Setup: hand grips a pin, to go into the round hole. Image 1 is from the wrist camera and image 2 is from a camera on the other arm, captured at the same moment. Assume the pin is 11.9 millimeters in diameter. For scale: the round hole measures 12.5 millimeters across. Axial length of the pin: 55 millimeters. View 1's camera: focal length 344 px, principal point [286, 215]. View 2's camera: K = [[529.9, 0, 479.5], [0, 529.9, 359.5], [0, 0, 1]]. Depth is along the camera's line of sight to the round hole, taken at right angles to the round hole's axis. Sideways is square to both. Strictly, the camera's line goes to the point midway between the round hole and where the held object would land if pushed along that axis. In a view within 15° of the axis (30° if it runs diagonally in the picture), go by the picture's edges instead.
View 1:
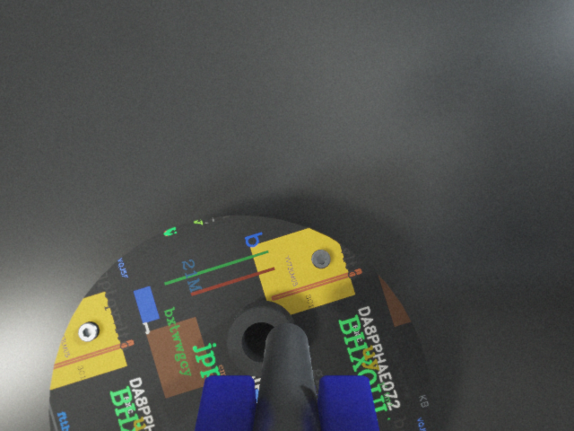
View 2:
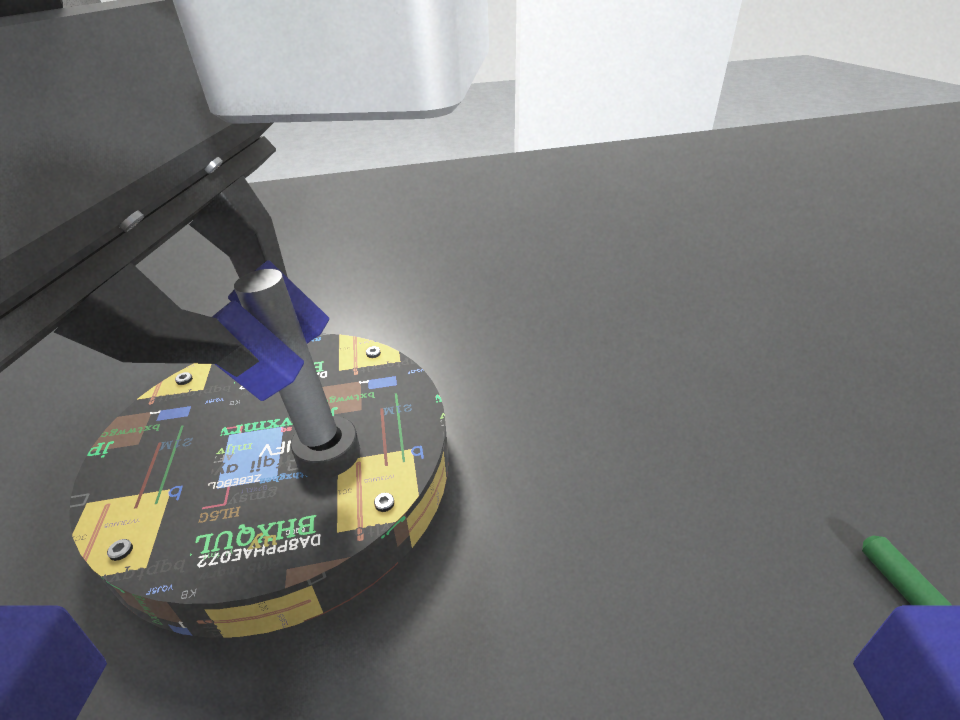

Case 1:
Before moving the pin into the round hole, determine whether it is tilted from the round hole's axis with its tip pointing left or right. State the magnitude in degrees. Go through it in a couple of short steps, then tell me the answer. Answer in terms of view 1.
Tip at [287, 343]
30 mm back along its center line: [287, 408]
If it were straight, that would be at [285, 398]
The difference has a component of 2.5 px right
At about 5.17 px/mm, that's 2.5 / 5.17 = 0.5 mm
Its tail end leans asin(0.5 / 30) = 1° that way, so its tip points left
So: 1° left

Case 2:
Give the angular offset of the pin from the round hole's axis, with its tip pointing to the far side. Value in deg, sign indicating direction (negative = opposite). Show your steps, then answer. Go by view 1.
If it were straight, the pin would be seen about 19° from end-on
It's seen about 23° from end-on
Its tail end leans 23 - 19 = 4° to the far side, so its tip points to the near side
So: -4

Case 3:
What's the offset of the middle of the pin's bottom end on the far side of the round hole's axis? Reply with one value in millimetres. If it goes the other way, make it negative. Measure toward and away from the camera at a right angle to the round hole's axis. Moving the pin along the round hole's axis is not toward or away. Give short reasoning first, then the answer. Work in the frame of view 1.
View 1: tip at [287, 343], round hole at [261, 342]
View 2: tip at [318, 432], round hole at [323, 437]
Let g be the gap along the axis, d the offset away from view 1's camera, and s the offset to the right in view 1
s ≈ 7.5 mm
In view 1 it looks -1.1 mm out along the axis: 0.33 g + 0.94 d - 0.09 s = -1.1
In view 2 it looks 2.0 mm out along the axis: 0.73 g + 0.42 d - 0.54 s = 2.0
Solving: g = 10.7 mm, d = -4.2 mm
So: -4.2
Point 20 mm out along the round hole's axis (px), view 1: [255, 369]
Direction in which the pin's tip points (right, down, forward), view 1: [0.00, -0.04, 1.00]
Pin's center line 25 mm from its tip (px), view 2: [294, 372]
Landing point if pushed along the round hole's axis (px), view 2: [325, 455]
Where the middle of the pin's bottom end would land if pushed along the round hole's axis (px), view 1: [287, 331]

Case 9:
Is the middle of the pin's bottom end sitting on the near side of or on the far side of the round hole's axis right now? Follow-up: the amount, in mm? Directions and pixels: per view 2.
8.6 mm to the near side

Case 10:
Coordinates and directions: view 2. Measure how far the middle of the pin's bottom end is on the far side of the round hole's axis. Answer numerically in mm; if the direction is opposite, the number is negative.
-8.6
